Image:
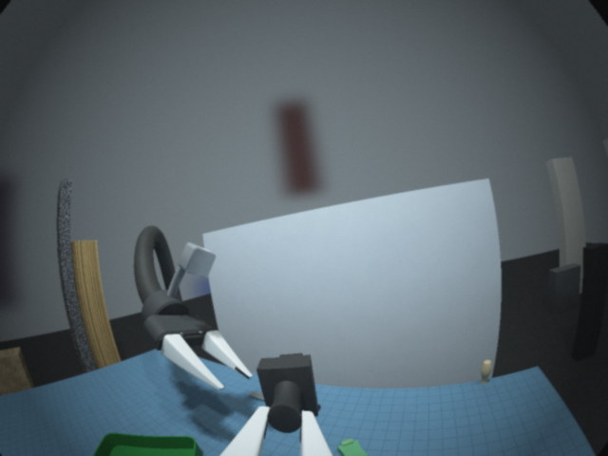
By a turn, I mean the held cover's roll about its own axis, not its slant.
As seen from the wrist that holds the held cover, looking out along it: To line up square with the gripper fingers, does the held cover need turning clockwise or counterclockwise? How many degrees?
clockwise, 14°

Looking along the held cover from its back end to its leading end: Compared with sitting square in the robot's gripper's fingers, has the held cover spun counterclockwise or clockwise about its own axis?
counterclockwise

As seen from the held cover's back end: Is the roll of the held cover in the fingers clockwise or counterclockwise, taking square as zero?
counterclockwise
